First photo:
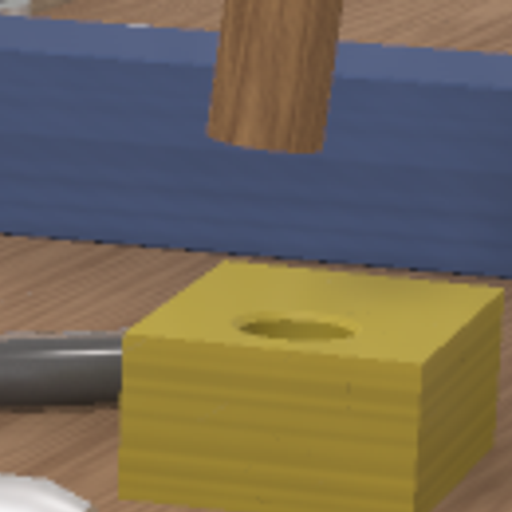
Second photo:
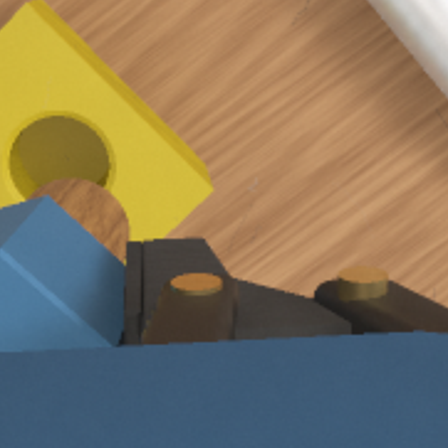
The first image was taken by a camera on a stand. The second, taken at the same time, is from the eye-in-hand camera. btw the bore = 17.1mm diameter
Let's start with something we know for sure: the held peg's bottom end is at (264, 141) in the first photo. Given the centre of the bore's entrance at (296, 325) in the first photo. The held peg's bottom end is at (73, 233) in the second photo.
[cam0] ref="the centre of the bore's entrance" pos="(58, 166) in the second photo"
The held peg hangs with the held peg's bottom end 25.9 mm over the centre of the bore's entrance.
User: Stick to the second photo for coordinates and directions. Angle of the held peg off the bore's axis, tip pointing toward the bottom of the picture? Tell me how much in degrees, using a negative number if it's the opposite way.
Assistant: 1

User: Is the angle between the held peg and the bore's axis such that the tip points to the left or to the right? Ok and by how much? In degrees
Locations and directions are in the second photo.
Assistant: 6 deg right

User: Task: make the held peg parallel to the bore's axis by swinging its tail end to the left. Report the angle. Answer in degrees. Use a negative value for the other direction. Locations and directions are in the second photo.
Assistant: -6

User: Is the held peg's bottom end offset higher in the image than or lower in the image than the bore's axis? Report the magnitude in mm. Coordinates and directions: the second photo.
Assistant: 5.2 mm lower

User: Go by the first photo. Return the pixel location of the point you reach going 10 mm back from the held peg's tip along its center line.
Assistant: (274, 71)

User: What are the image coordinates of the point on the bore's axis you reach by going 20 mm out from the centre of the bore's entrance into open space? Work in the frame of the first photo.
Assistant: (303, 187)

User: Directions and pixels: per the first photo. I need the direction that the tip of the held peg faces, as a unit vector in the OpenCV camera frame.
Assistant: [-0.13, 0.93, 0.35]

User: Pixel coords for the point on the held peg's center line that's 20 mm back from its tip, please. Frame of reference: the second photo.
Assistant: (49, 270)

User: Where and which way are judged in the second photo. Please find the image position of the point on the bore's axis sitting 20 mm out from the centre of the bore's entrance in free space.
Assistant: (49, 191)

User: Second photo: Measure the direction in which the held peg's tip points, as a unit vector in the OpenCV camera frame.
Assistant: [-0.01, -0.27, 0.96]

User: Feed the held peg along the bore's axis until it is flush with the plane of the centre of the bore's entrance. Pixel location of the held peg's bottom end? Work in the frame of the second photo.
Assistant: (82, 195)

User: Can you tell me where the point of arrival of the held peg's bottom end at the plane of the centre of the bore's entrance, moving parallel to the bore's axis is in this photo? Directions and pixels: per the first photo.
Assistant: (256, 320)
